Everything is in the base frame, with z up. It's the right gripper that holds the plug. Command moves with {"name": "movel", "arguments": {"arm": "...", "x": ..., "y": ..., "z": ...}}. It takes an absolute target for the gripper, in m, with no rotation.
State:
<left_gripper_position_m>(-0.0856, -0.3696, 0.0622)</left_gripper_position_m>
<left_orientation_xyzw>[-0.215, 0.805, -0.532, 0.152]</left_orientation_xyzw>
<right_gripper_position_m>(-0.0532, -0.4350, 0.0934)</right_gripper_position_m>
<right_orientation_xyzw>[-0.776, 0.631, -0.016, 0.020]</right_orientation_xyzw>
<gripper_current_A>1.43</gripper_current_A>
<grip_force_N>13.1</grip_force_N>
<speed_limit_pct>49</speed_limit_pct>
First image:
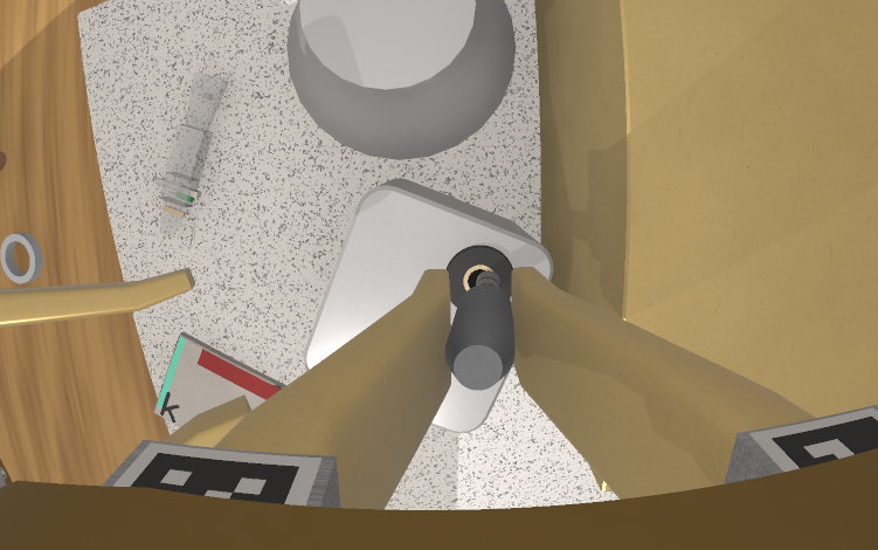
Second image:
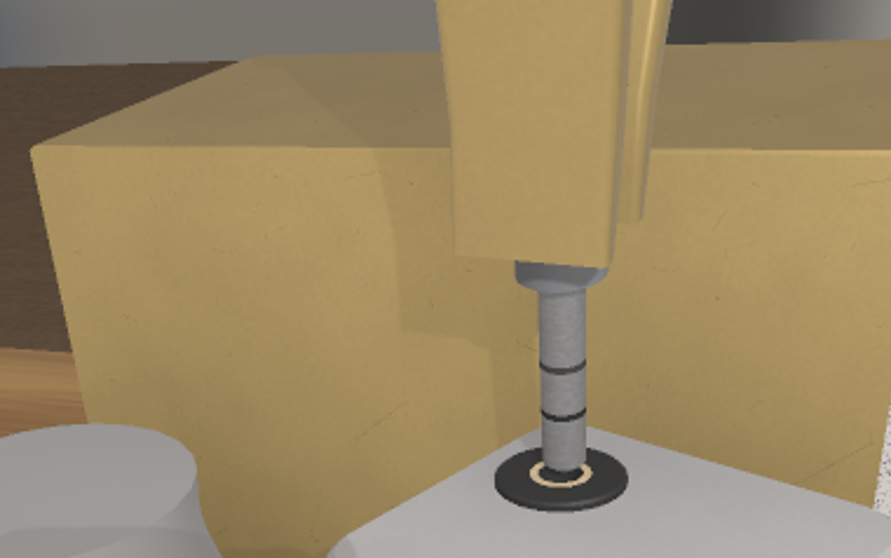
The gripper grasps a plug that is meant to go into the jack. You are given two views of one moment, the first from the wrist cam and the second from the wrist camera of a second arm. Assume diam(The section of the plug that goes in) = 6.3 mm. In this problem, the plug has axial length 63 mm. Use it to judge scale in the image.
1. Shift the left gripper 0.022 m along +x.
{"name": "movel", "arguments": {"arm": "left", "x": -0.0636, "y": -0.3696, "z": 0.0622}}
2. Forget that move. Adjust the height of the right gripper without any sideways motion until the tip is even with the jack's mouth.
{"name": "movel", "arguments": {"arm": "right", "x": -0.0532, "y": -0.4350, "z": 0.0930}}
